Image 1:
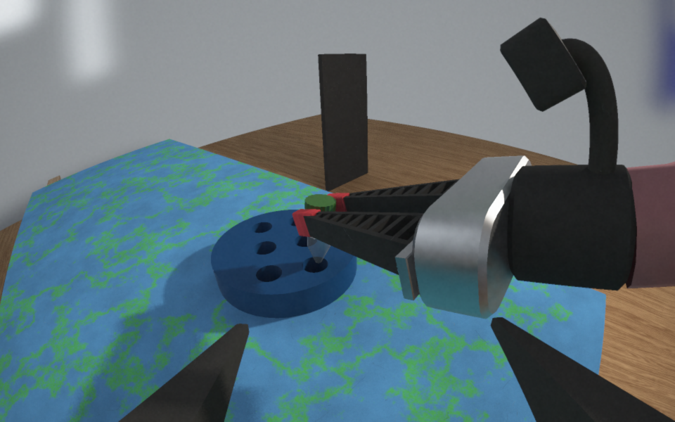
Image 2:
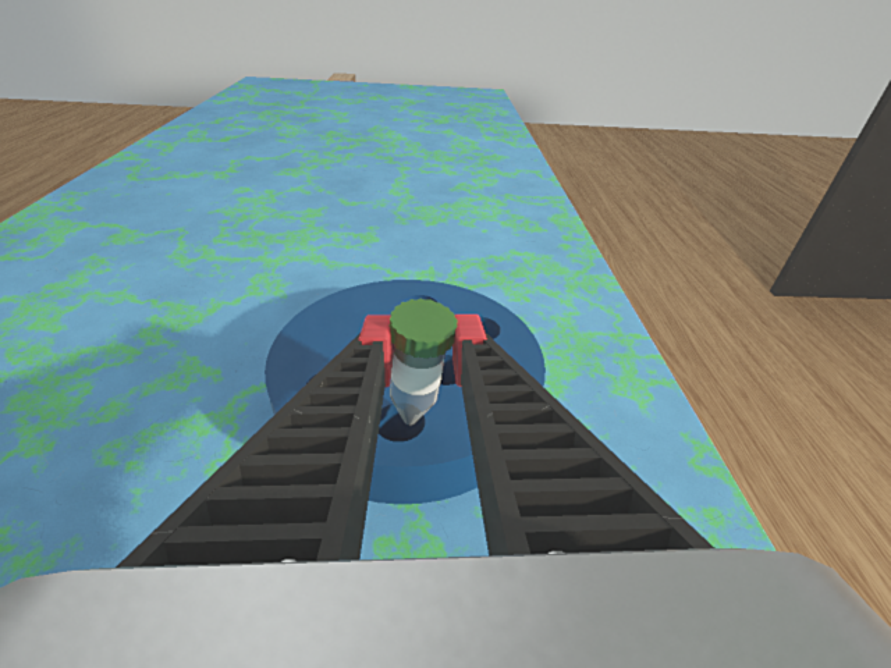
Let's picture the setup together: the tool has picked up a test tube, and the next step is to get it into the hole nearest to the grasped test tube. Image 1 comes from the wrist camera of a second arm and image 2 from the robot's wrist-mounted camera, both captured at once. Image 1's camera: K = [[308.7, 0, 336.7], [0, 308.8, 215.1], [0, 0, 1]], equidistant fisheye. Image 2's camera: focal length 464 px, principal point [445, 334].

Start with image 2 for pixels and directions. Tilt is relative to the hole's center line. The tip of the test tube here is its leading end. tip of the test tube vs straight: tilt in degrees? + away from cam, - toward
+3°
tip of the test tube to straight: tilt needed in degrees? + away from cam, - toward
-3°
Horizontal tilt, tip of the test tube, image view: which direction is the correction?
Right
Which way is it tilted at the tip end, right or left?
left
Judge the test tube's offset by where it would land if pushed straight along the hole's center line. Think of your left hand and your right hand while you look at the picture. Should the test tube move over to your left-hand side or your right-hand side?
It should move over to the left-hand side.
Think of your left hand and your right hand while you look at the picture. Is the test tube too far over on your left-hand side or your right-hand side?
It's too far over on the right-hand side.
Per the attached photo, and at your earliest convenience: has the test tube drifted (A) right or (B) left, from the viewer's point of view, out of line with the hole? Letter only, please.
A
